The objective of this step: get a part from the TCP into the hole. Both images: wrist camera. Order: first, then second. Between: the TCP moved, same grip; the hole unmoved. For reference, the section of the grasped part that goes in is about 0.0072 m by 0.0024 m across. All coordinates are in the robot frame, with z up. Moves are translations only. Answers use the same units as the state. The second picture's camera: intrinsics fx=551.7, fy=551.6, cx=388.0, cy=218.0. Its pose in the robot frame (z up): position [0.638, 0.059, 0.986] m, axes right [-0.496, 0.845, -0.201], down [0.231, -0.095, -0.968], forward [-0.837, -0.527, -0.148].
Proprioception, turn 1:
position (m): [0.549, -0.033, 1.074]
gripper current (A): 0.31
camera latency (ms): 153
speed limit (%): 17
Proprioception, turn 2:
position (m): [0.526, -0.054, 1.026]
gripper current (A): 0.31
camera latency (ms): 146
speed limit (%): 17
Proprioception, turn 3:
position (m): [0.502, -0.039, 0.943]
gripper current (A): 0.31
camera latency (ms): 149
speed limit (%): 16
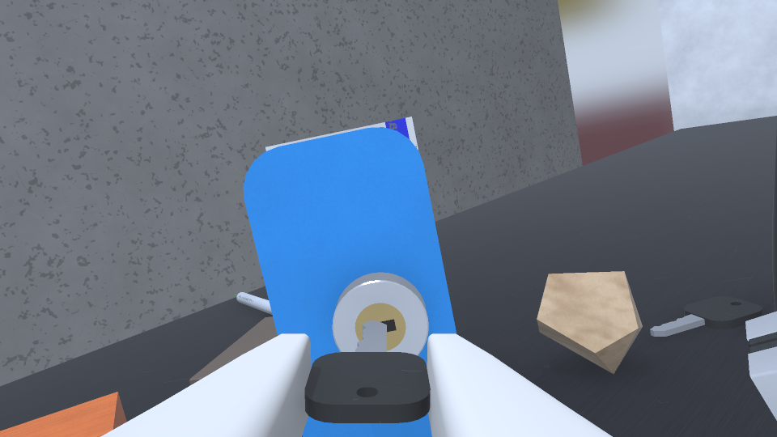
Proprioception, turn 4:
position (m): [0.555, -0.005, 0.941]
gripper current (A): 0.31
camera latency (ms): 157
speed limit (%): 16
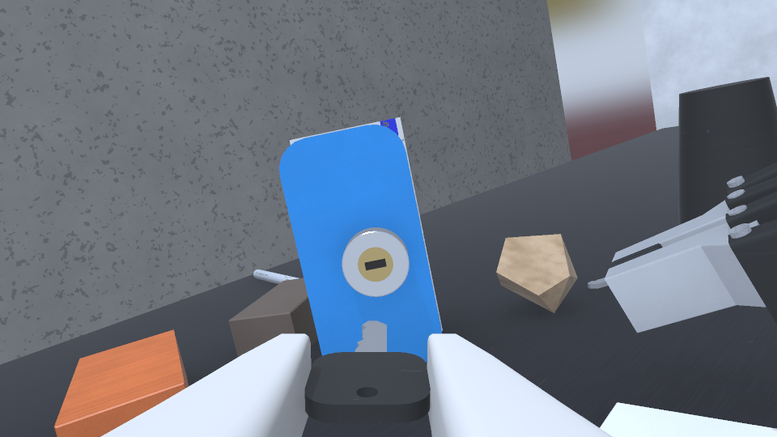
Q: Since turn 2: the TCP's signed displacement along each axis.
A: [0.029, 0.049, -0.085]
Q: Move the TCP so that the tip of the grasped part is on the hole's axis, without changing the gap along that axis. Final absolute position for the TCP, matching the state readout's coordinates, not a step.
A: [0.555, -0.006, 0.941]
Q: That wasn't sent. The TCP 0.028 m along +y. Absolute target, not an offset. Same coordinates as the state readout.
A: [0.555, 0.023, 0.941]
